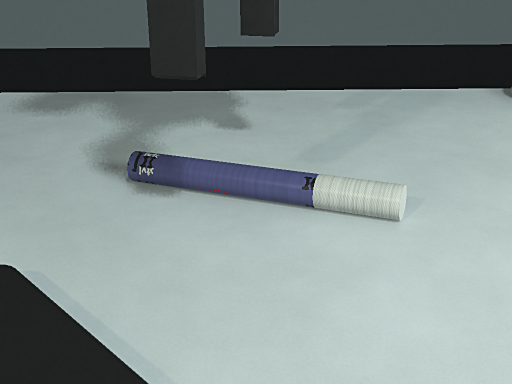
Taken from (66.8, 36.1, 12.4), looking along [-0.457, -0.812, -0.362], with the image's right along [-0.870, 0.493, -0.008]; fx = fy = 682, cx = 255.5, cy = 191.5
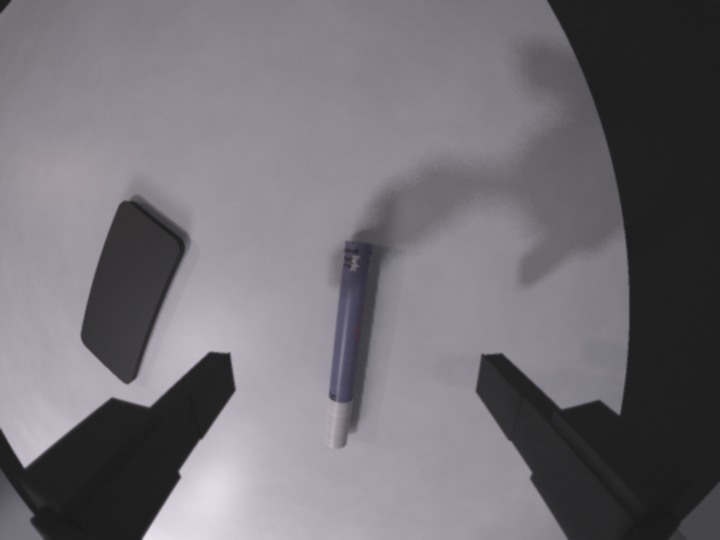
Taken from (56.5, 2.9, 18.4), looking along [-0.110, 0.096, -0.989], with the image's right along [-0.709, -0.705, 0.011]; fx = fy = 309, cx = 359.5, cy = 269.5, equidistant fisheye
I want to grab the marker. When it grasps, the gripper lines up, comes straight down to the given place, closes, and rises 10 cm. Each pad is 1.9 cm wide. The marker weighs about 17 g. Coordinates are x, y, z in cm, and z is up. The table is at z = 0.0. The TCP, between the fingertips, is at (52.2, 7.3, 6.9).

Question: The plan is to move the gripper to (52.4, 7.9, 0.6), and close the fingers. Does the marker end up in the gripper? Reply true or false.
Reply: true

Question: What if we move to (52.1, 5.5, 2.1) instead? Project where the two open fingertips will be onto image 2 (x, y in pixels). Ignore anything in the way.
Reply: (285, 314) and (472, 314)

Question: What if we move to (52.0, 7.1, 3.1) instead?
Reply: (263, 341) and (458, 342)
